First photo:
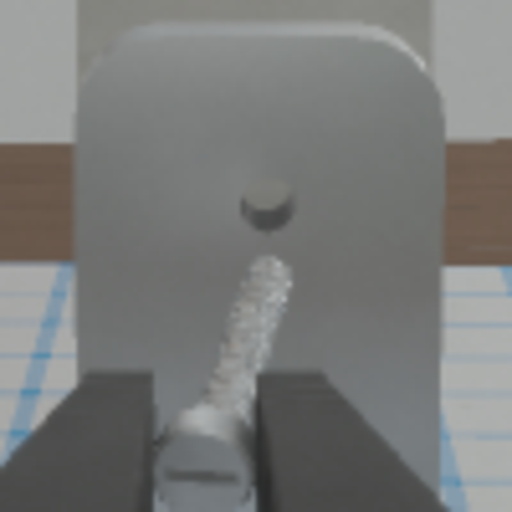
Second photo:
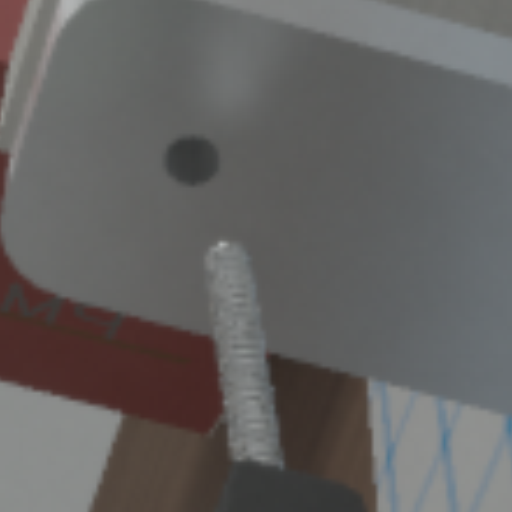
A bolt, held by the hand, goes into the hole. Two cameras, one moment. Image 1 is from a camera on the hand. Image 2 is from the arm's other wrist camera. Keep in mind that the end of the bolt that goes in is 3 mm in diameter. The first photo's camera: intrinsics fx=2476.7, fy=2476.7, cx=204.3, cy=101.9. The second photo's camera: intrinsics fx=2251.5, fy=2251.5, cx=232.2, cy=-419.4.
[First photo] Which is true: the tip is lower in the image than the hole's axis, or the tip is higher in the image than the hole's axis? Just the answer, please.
lower
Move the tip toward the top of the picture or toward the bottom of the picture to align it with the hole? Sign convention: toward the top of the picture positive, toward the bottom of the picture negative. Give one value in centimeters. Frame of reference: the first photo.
0.25
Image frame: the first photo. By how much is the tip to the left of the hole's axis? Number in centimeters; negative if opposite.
0.02
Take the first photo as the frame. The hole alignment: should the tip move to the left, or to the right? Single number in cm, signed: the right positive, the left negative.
0.02
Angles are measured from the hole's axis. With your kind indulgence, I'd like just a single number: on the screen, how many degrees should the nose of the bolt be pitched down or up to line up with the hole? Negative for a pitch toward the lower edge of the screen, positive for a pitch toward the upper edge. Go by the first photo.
-10°
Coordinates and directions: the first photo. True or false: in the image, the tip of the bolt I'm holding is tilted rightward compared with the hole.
True
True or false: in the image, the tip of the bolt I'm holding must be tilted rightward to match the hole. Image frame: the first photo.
False
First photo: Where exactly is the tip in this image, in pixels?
(268, 277)
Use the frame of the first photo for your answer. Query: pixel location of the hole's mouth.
(267, 204)
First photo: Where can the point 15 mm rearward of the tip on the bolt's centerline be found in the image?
(233, 382)
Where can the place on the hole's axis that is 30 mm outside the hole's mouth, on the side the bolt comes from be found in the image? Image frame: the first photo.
(281, 322)
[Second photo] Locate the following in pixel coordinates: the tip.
(227, 258)
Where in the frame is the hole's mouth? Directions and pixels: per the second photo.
(192, 160)
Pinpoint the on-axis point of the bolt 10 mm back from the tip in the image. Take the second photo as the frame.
(245, 384)
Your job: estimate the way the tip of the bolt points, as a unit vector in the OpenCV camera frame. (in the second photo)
[-0.11, -0.49, 0.87]
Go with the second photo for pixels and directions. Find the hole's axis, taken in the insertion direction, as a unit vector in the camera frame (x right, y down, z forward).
[0.00, -0.30, 0.95]
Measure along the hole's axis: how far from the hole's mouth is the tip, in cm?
0.99 cm
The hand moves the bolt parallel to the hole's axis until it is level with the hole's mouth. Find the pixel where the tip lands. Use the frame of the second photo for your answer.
(227, 172)
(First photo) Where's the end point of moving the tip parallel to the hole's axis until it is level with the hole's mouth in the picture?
(265, 241)
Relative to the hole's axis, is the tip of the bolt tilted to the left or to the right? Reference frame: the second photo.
left
